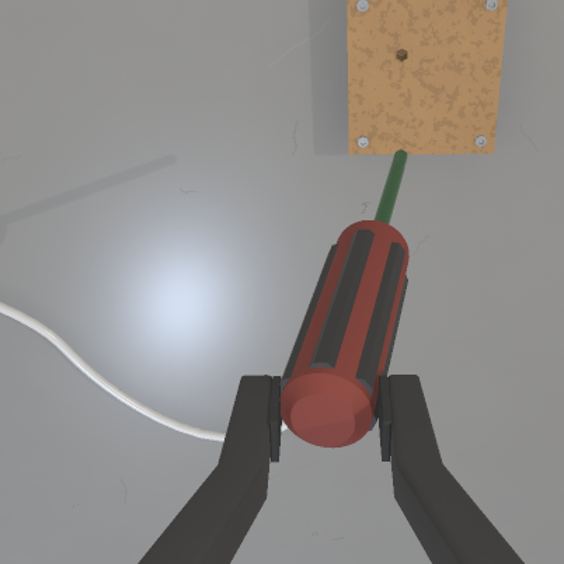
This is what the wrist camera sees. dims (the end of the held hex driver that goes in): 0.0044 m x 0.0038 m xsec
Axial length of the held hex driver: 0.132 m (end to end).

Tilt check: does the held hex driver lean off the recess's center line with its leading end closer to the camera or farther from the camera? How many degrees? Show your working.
Leading end at [401, 155]
50 mm back along its center line: [379, 230]
If it were straight, that would be at [407, 235]
The difference has a component of 7.1 px closer to the camera
At about 3.31 px/mm, that's 7.1 / 3.31 = 2.1 mm
Its back end leans asin(2.1 / 50) = 2° that way, so its leading end points farther from the camera
Answer: farther, 2 degrees
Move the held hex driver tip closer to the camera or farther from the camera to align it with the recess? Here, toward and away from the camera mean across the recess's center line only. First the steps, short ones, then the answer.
Leading end at [401, 155], recess at [402, 55]
Gap along the axis ≈ 69.2 mm
Pushed straight in, it lands at [395, 74]
Its miss has a component of 18.7 px farther from the camera
Scale that way ≈ 2.73 px/mm
Offset = 18.7 / 2.73 = 6.8 mm
Answer: closer
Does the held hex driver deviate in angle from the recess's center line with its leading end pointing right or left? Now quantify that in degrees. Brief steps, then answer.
Leading end at [401, 155]
50 mm back along its center line: [379, 230]
If it were straight, that would be at [407, 235]
The difference has a component of 27.3 px left
At about 3.74 px/mm, that's 27.3 / 3.74 = 7.3 mm
Its back end leans asin(7.3 / 50) = 8° that way, so its leading end points right
Answer: right, 8 degrees
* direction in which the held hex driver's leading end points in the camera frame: [0.16, -0.60, 0.78]
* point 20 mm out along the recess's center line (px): [403, 75]
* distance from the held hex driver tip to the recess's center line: 7.4 mm
